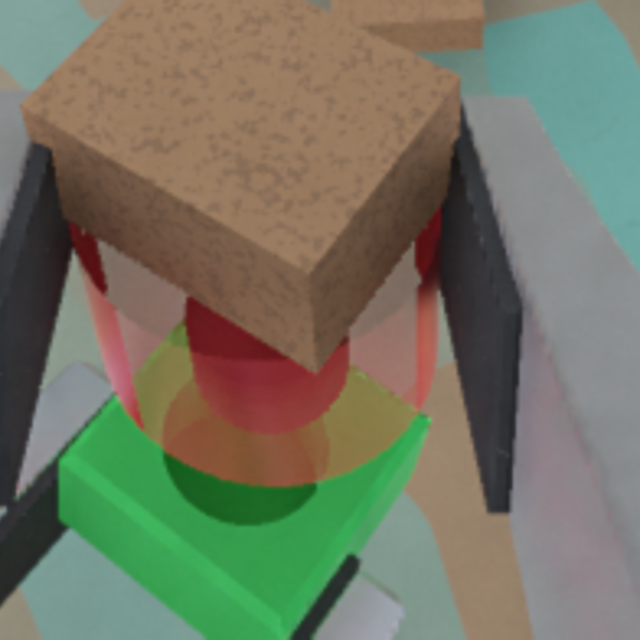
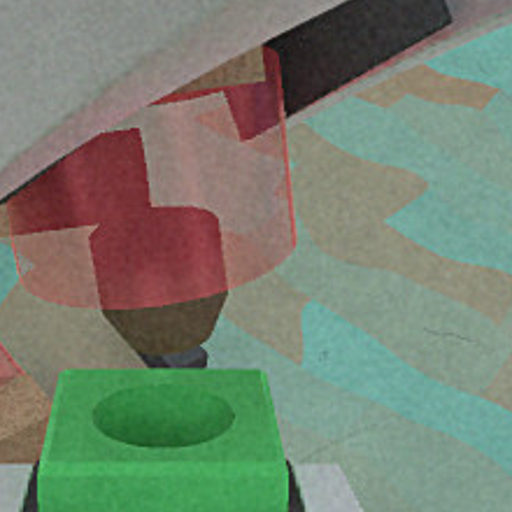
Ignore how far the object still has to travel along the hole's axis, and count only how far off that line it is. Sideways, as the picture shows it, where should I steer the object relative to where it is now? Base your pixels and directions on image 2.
Further left
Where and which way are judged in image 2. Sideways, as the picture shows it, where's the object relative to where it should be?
Too far right
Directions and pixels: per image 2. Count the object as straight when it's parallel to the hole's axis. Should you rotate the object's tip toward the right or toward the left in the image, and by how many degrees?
Toward the left, 8°
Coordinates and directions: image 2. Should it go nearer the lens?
Yes
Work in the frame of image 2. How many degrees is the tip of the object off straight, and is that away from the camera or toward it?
5°, away from the camera
